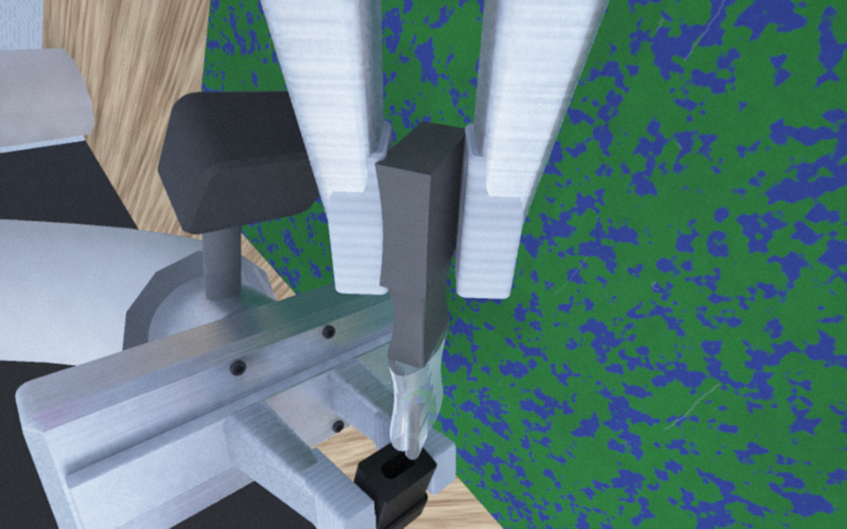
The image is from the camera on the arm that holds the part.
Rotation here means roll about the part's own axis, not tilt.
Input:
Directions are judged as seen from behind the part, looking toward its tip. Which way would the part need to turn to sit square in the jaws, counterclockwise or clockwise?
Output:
Counterclockwise

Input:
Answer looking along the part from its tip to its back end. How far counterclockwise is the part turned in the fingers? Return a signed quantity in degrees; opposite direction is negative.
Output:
20

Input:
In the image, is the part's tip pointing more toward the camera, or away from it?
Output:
Away
